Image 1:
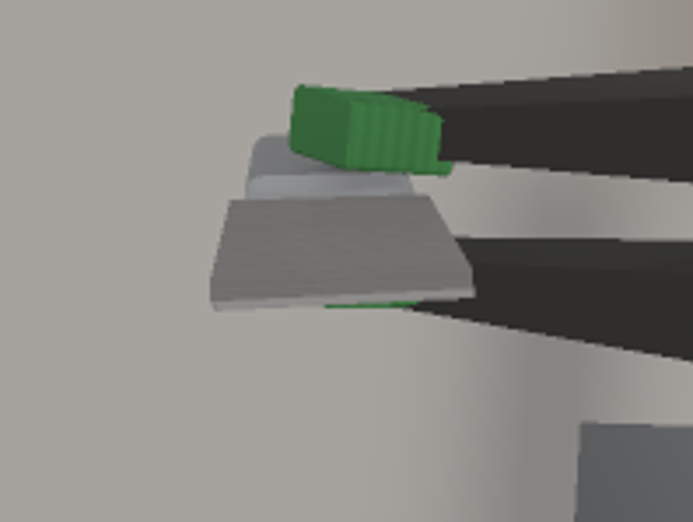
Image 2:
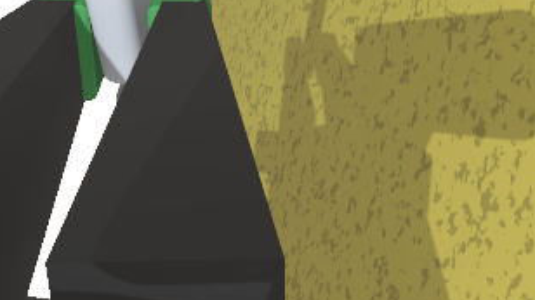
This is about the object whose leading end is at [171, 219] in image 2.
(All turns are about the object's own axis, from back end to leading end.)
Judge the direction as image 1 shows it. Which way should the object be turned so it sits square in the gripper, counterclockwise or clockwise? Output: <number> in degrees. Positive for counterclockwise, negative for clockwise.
-9
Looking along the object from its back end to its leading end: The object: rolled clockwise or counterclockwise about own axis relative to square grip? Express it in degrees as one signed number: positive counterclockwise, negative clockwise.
-9
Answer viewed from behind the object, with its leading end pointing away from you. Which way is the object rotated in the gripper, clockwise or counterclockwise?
clockwise
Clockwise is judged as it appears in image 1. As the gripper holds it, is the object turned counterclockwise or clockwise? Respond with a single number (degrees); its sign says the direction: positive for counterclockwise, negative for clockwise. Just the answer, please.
9
